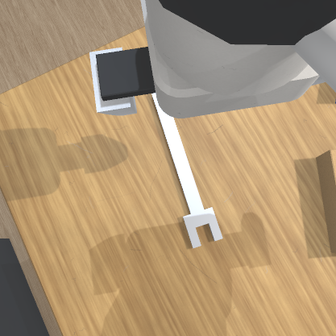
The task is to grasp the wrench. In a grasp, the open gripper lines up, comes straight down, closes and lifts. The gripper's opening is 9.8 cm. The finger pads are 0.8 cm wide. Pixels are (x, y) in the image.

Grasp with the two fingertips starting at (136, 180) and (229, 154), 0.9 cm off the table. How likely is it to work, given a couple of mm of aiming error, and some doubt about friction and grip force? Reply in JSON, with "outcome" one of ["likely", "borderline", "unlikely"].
{"outcome": "borderline"}
